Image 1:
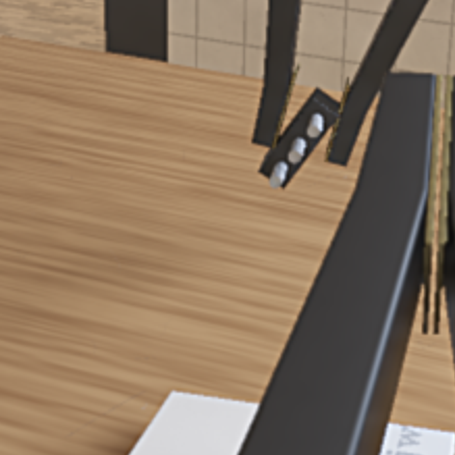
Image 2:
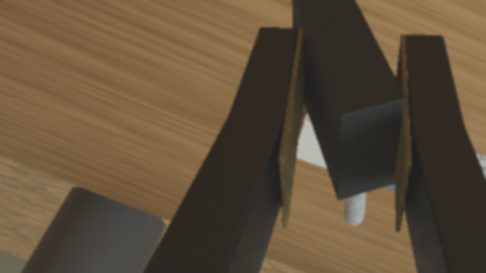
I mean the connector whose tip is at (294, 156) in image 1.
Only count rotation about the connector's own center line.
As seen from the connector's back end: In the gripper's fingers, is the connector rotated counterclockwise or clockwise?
Counterclockwise
